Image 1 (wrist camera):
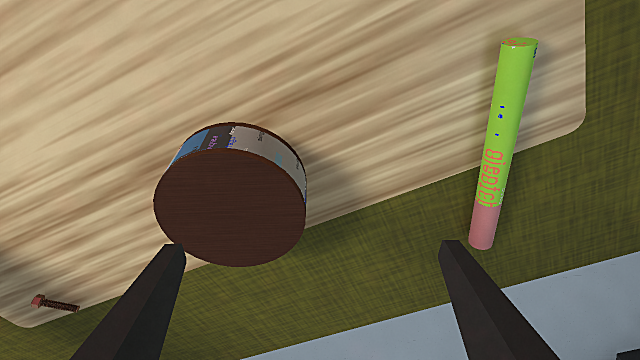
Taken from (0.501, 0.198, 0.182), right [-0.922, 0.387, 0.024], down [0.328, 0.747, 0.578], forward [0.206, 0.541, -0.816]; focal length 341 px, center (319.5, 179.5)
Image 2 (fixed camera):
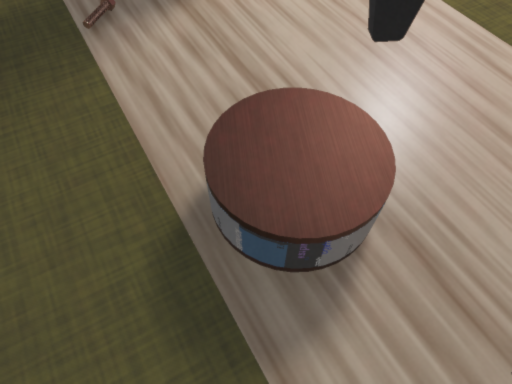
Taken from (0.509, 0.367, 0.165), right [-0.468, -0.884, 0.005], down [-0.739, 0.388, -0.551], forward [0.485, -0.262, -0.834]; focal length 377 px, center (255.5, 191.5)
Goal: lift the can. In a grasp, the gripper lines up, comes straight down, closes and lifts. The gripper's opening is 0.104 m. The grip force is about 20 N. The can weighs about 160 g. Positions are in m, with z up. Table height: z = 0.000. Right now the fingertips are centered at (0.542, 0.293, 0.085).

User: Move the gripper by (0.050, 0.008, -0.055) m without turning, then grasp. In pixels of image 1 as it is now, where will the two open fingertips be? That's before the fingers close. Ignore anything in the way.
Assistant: (147, 212) and (327, 210)

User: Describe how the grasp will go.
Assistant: It's held firmly, and lifts cleanly.

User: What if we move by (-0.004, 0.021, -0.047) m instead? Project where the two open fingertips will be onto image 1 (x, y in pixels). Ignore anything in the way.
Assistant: (238, 208) and (427, 206)

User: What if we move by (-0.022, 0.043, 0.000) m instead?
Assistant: (281, 297) and (505, 293)

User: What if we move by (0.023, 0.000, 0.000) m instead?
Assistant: (137, 267) and (385, 263)

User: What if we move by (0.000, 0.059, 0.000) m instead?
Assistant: (255, 326) and (462, 322)

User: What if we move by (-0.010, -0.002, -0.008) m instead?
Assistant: (207, 227) and (457, 224)

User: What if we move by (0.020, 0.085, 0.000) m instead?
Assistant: (246, 359) and (433, 355)

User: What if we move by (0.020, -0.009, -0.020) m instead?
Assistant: (148, 218) and (379, 215)
